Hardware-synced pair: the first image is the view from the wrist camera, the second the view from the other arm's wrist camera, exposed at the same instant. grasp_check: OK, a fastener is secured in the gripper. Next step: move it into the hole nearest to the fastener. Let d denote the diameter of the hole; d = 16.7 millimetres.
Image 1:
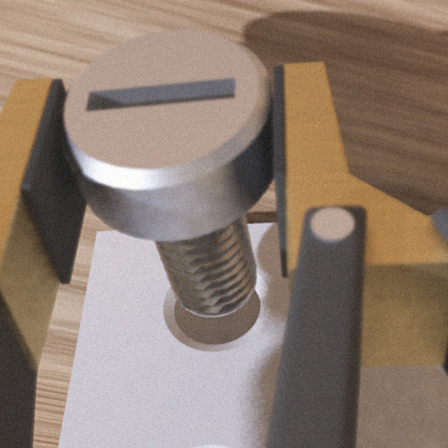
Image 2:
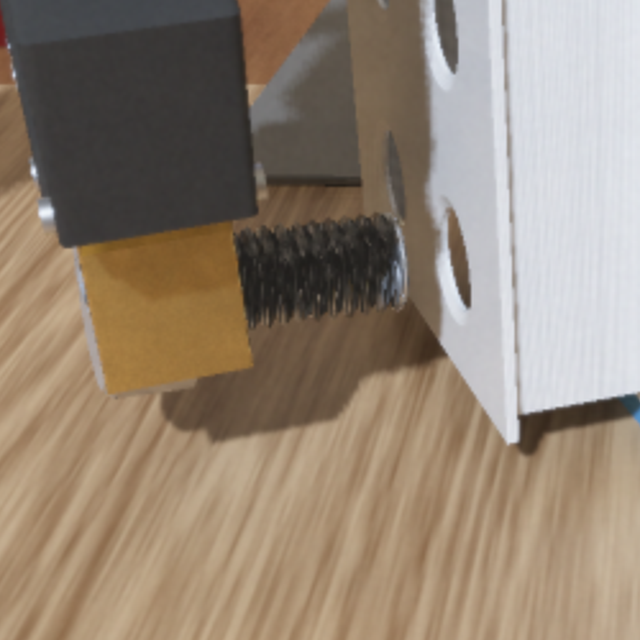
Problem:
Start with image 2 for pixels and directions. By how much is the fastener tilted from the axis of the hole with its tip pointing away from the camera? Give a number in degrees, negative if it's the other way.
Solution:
3
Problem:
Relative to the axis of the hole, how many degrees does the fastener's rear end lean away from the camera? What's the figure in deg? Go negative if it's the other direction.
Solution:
-3
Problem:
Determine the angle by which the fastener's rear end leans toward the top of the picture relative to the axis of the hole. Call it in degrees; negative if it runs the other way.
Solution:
2
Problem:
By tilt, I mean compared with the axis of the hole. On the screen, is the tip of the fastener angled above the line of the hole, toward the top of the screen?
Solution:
No
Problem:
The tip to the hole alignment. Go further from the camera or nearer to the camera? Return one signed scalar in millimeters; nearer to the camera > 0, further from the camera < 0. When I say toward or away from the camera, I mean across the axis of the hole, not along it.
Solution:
0.4
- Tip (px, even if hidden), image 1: (215, 281)
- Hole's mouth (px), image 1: (216, 304)
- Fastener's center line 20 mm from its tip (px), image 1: (195, 214)
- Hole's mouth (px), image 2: (451, 260)
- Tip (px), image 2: (395, 260)
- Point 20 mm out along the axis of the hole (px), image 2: (327, 280)
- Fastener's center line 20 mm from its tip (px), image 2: (269, 276)
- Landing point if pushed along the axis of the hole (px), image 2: (449, 252)
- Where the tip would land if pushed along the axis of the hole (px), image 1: (221, 308)
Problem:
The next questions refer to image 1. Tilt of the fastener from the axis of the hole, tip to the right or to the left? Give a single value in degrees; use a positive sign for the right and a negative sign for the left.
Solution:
2
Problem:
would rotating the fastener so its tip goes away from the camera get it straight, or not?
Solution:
no
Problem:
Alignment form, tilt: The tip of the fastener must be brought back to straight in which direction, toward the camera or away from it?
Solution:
The tip must be brought back 2° toward the camera.
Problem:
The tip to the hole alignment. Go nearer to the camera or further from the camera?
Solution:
Further
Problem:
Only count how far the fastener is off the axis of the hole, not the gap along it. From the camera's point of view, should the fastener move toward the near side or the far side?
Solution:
Toward the far side.
